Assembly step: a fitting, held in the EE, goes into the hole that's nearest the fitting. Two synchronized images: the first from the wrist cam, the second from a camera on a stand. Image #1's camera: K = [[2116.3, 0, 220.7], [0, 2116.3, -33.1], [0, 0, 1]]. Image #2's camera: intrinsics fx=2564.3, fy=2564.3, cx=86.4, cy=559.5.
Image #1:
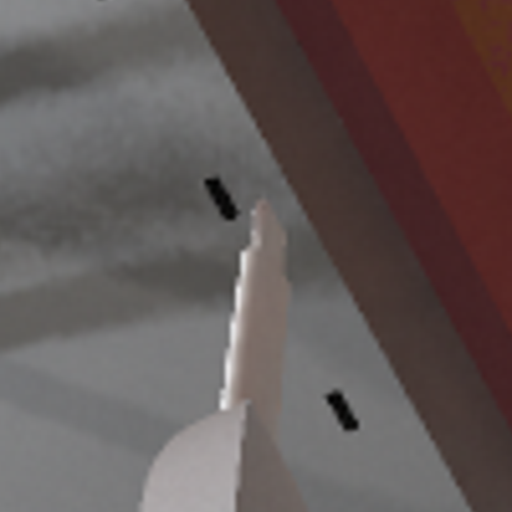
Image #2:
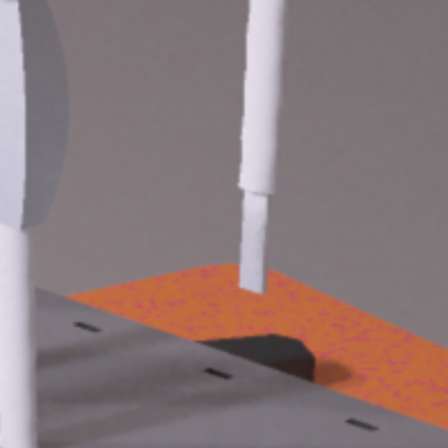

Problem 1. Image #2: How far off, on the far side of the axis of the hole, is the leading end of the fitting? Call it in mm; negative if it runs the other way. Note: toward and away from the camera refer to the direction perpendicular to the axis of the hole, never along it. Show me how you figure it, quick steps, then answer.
Image #2: tip at [253, 289], hole at [218, 373]
Image #1: tip at [271, 218], hole at [221, 199]
Let g be the gap along the axis, d the offset away from image #2's camera, and s the offset to the right in image #2
s ≈ 4.5 mm
In image #2 it looks 11.6 mm out along the axis: 0.93 g + 0.36 d = 11.6
In image #1 it looks 0.6 mm out along the axis: 0.42 g - 0.91 d + 0.08 s = 0.6
Solving: g = 10.7 mm, d = 4.7 mm
=> 4.7
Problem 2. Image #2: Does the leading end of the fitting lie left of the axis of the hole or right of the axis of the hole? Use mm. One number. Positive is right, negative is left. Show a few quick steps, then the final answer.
Tip at [253, 289], hole at [218, 373]
Gap along the axis ≈ 10.6 mm
Pushed straight in, it lands at [251, 362]
Its miss has a component of 32.9 px right
Scale that way ≈ 7.25 px/mm
Offset = 32.9 / 7.25 = 4.5 mm
=> 4.5
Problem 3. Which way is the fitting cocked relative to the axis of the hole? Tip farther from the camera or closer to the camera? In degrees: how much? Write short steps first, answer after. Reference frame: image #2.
If it were straight, the fitting would be seen about 71° from end-on
It's seen about 74° from end-on
Its back end leans 74 - 71 = 3° farther from the camera, so its tip points closer to the camera
=> Closer, 3°
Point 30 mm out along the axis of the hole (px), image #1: [183, 340]
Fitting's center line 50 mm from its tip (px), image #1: [243, 483]
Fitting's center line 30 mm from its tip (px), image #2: [265, 71]
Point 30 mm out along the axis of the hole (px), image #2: [221, 162]
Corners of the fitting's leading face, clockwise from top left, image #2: [239, 287], [244, 285], [267, 292], [261, 294]
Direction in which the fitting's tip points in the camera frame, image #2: [-0.03, 0.93, 0.38]
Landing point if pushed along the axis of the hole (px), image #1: [280, 174]
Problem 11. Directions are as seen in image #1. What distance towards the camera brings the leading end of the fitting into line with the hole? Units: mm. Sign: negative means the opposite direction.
-4.1
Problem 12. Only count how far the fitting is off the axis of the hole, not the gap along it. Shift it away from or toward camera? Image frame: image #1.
Away
